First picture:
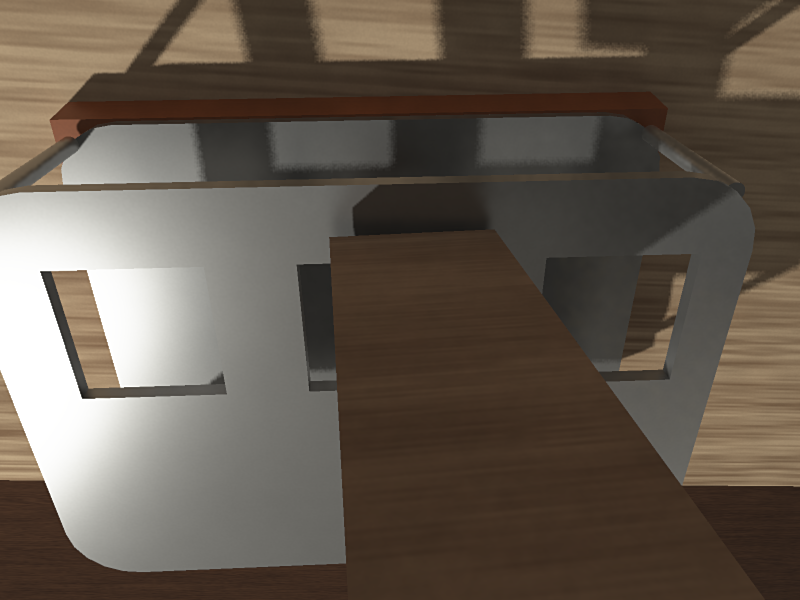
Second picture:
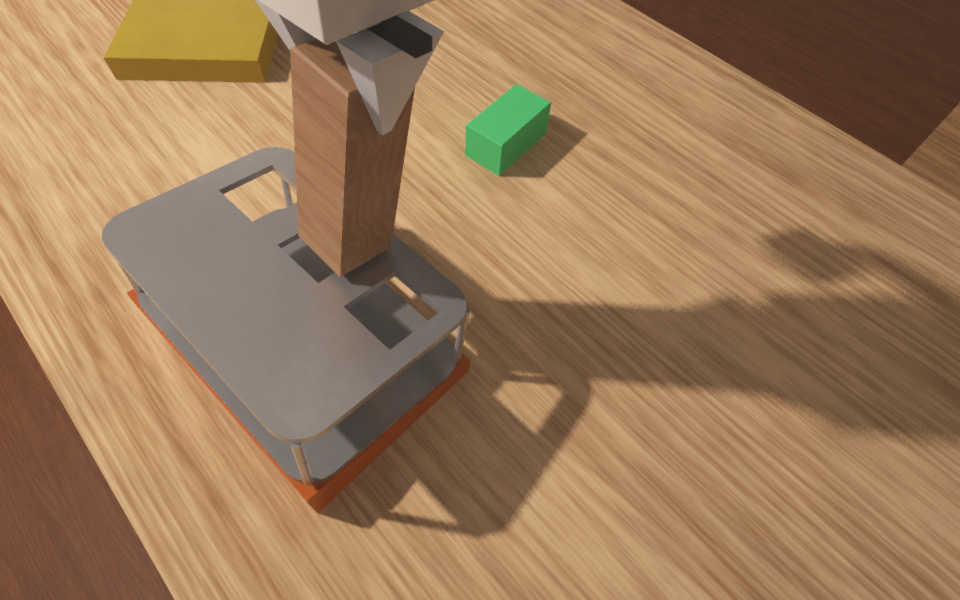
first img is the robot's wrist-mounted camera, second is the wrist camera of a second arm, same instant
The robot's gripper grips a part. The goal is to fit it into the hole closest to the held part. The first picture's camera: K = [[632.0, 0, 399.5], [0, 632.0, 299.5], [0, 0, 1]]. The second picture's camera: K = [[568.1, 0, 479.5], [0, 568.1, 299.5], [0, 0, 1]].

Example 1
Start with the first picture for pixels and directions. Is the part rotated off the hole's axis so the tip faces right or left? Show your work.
Tip at (411, 305)
50 mm back along its center line: (452, 440)
If it were straight, that would be at (429, 456)
The difference has a component of 23.4 px right
At about 6.0 px/mm, that's 23.4 / 6.0 = 3.9 mm
Its rear end leans asin(3.9 / 50) = 4° that way, so its tip points left
Answer: Left

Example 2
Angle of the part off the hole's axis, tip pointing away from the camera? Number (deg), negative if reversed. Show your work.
Tip at (411, 305)
50 mm back along its center line: (452, 440)
If it were straight, that would be at (429, 456)
The difference has a component of 12.6 px closer to the camera
At about 4.48 px/mm, that's 12.6 / 4.48 = 2.8 mm
Its rear end leans asin(2.8 / 50) = 3° that way, so its tip points farther from the camera
Answer: 3

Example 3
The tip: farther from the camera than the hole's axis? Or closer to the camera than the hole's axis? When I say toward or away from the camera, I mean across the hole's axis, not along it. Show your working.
The first picture: tip at (411, 305), hole at (378, 329)
The second picture: tip at (345, 243), hole at (324, 247)
Let g be the gap along the axis, d the offset away from the first picture's camera, and s the offset to the right in the first picture
s ≈ 8.5 mm
In the first picture it looks -5.5 mm out along the axis: 0.54 g + 0.84 d - 0.04 s = -5.5
In the second picture it looks 1.3 mm out along the axis: 0.67 g - 0.43 d - 0.61 s = 1.3
Solving: g = 4.1 mm, d = -8.8 mm
Answer: Closer
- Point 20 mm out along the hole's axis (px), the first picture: (379, 378)
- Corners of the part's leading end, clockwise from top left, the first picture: (334, 240), (487, 232), (479, 362), (342, 371)
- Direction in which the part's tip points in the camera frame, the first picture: [-0.12, -0.44, 0.89]
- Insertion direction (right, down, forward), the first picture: [-0.04, -0.50, 0.87]
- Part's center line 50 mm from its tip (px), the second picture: (348, 178)
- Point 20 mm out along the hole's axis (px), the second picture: (321, 223)
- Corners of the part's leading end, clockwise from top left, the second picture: (301, 237), (350, 212), (387, 248), (340, 276)
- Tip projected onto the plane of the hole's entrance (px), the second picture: (345, 247)
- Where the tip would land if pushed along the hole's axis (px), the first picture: (410, 296)

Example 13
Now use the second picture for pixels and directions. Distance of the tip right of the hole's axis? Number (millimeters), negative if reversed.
12.0

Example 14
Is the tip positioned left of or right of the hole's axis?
Right

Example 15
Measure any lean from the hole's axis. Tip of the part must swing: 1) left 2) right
2

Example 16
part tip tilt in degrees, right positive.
-5
